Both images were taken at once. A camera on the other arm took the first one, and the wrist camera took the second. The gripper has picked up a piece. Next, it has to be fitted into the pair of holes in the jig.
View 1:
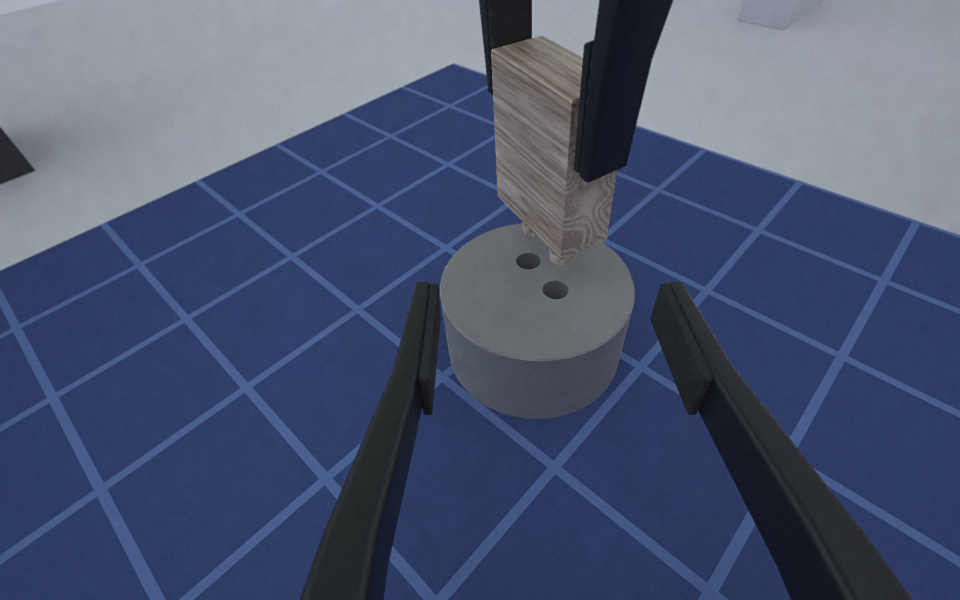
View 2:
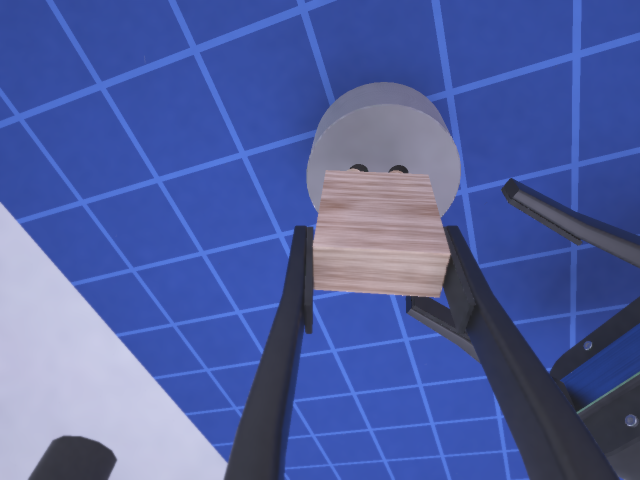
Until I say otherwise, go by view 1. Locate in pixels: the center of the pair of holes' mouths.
(541, 274)

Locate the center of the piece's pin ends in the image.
(547, 243)

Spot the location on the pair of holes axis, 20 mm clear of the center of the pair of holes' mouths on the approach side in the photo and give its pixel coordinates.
(543, 232)

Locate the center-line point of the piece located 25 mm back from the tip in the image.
(550, 184)

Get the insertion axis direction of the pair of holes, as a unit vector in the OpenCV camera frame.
[0.05, 0.68, 0.73]

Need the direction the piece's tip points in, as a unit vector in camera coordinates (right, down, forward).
[0.07, 0.68, 0.73]

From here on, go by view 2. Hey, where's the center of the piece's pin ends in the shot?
(374, 178)

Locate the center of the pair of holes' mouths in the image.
(378, 173)

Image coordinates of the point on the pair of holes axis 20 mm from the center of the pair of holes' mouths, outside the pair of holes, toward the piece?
(379, 195)

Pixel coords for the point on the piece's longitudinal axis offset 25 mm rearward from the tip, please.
(375, 208)

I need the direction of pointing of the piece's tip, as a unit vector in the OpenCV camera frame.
[0.09, -0.59, 0.81]

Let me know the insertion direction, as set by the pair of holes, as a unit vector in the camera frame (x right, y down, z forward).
[0.09, -0.57, 0.82]

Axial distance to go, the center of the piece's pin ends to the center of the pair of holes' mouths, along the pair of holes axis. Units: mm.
11.6 mm

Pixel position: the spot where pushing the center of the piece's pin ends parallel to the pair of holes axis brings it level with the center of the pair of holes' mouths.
(373, 166)

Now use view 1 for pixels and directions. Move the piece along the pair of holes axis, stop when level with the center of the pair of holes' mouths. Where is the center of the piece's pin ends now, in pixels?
(545, 267)

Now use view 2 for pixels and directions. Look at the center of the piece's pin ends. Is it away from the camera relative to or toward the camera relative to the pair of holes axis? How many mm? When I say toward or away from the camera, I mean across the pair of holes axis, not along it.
3.8 mm toward

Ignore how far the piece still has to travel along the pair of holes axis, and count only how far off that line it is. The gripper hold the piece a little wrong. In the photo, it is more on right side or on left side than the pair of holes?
Left side

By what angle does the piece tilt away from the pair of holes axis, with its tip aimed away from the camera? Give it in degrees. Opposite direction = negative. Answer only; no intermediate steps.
-1

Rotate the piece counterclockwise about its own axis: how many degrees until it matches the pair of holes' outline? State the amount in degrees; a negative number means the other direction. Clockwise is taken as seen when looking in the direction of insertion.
1
